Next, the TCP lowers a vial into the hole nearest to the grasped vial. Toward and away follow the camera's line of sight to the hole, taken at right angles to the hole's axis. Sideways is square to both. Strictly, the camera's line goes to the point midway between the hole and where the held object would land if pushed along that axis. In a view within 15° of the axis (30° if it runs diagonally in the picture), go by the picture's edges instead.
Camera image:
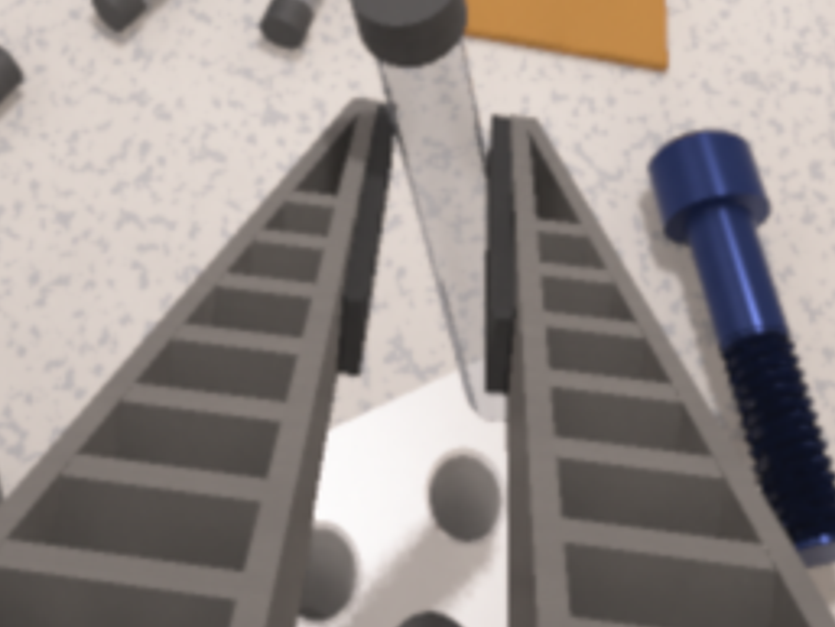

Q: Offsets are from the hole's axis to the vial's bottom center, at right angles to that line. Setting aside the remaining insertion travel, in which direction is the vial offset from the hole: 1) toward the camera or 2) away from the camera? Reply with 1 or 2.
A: 2

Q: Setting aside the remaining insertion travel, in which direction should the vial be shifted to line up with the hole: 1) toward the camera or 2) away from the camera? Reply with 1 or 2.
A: 1

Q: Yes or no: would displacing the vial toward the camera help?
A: Yes

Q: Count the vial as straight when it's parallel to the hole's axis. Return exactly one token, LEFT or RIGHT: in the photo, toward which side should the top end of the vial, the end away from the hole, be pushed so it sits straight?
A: RIGHT

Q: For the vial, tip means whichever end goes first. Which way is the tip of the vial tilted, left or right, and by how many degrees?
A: Right, 14.1 degrees

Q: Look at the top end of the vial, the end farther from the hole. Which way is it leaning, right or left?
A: Left
